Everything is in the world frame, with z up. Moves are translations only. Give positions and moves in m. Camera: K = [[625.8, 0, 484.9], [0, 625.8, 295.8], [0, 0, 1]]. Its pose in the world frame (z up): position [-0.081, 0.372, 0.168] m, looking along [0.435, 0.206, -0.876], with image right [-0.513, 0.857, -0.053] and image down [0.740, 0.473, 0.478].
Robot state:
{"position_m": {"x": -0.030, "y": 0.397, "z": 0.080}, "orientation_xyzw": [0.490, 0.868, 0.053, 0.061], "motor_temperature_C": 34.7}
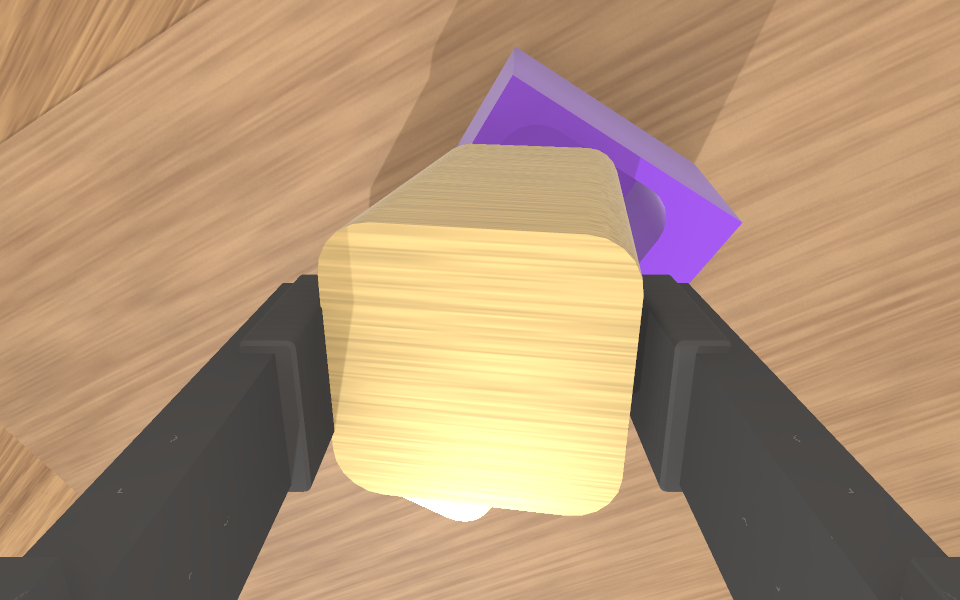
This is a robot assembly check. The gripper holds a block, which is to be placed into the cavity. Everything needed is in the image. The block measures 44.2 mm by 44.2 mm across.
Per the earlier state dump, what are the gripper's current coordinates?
{"x": -0.030, "y": 0.397, "z": 0.080}
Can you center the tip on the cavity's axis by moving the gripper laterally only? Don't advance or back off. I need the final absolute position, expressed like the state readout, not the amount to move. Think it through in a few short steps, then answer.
Now at {"x": -0.030, "y": 0.397, "z": 0.080}
Move by {"x": 0.000, "y": 0.009, "z": 0.000}
x: -0.030 + 0.000 = -0.030
y: 0.397 + 0.009 = 0.406
z: 0.080 + 0.000 = 0.080
Final answer: {"x": -0.030, "y": 0.406, "z": 0.080}
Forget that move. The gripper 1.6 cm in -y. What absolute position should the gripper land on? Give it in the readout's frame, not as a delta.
{"x": -0.030, "y": 0.381, "z": 0.080}
